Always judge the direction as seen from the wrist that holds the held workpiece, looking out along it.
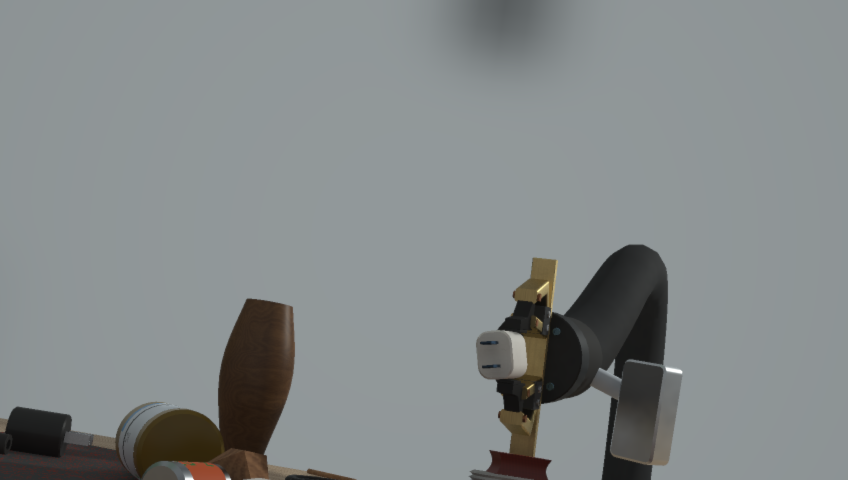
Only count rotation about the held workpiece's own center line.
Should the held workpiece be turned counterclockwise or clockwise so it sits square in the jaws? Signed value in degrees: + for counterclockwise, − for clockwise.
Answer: 12
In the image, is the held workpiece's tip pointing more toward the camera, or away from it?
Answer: toward
